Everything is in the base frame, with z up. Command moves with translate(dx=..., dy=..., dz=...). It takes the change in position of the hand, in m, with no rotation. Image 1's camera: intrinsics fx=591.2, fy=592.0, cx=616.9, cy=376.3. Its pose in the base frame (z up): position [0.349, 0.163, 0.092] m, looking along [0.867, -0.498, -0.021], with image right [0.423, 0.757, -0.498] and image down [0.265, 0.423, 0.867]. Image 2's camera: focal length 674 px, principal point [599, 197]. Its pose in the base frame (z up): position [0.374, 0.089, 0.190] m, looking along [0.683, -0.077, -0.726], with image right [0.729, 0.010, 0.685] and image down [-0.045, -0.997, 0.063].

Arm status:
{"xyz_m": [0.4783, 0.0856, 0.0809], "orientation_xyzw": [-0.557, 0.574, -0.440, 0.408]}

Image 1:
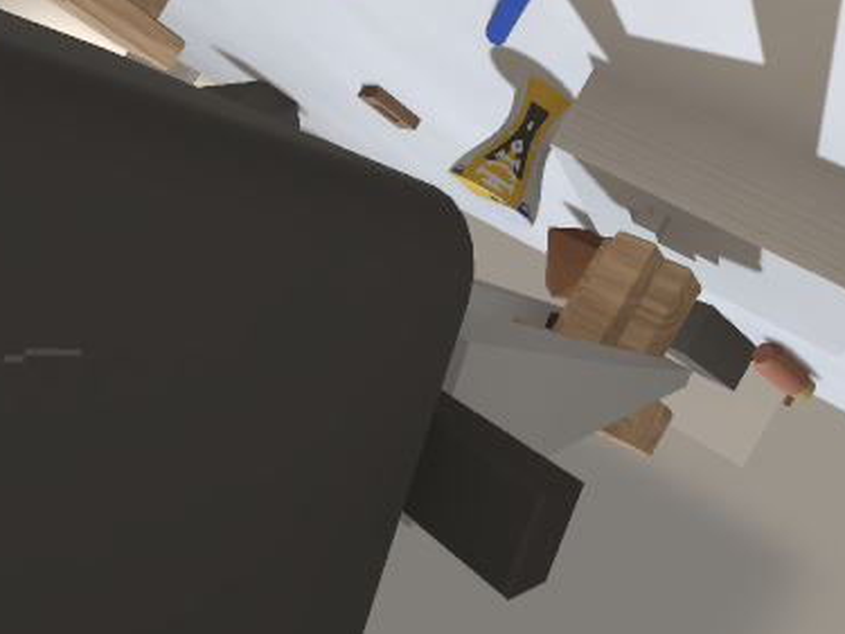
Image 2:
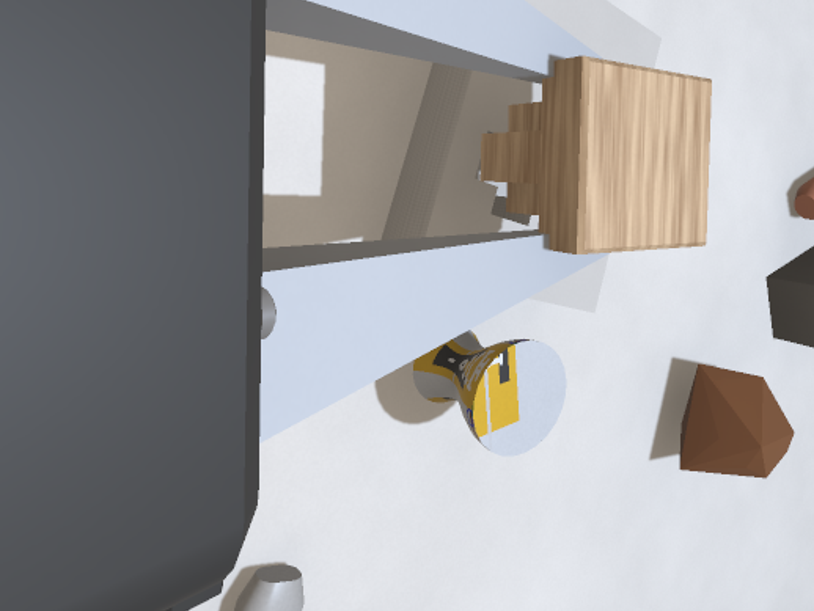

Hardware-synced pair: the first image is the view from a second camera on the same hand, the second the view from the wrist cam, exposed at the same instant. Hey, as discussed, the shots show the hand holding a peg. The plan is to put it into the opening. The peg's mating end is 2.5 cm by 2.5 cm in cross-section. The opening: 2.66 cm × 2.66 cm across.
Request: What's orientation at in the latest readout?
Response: [-0.557, 0.574, -0.440, 0.408]
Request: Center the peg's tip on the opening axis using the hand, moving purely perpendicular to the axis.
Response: translate(dx=0.0067, dy=-0.0031, dz=0.0000)
